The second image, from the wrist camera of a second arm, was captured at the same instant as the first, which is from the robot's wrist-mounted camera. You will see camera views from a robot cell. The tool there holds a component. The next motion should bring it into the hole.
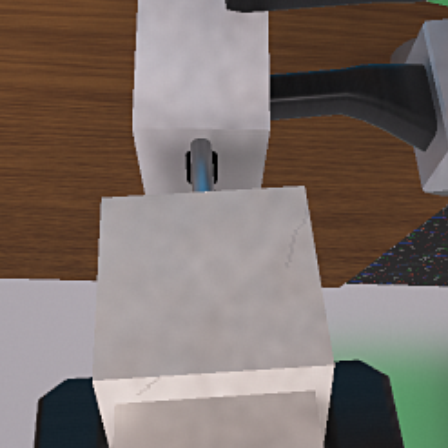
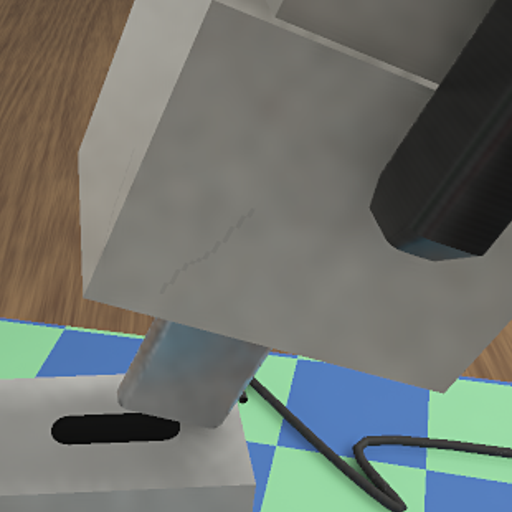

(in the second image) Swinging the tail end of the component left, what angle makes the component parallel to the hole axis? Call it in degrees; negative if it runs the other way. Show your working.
Leading end at [168, 410]
30 mm back along its center line: [350, 104]
If it were straight, that would be at [177, 65]
The difference has a component of 174.2 px right
At about 15.49 px/mm, that's 174.2 / 15.49 = 11.2 mm
Its tail end leans asin(11.2 / 30) = 22° that way, so its leading end points left
Final answer: 22
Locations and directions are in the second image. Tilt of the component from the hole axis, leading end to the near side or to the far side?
far side
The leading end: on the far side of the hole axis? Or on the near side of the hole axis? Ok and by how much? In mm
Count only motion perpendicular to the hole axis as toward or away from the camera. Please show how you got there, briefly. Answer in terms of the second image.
The second image: leading end at [168, 410], hole at [115, 427]
The first image: leading end at [202, 168], hole at [202, 168]
Let g be the gap along the axis, d the offset away from the second image's camera, and s the offset to the right in the second image
s ≈ 4.7 mm
In the second image it looks 1.4 mm out along the axis: 0.72 g + 0.69 d - 0.03 s = 1.4
In the first image it looks 0.0 mm across the axis (right is positive): -1.0 d + 0.04 s = 0.0
Solving: g = 2.0 mm, d = 0.2 mm
Final answer: 0.2 mm to the far side
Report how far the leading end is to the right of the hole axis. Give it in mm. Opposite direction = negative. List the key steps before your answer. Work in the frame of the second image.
Leading end at [168, 410], hole at [115, 427]
Gap along the axis ≈ 2.0 mm
Pushed straight in, it lands at [168, 426]
Its miss has a component of 52.4 px right
Scale that way ≈ 11.04 px/mm
Offset = 52.4 / 11.04 = 4.7 mm
Final answer: 4.7
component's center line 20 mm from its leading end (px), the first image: [210, 312]
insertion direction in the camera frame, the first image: [0.00, -0.93, 0.36]
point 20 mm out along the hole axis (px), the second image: [109, 232]
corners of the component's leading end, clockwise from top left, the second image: [117, 389], [215, 412], [219, 430], [118, 407]
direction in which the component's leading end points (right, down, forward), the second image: [-0.37, 0.69, 0.63]
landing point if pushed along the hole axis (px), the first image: [202, 153]
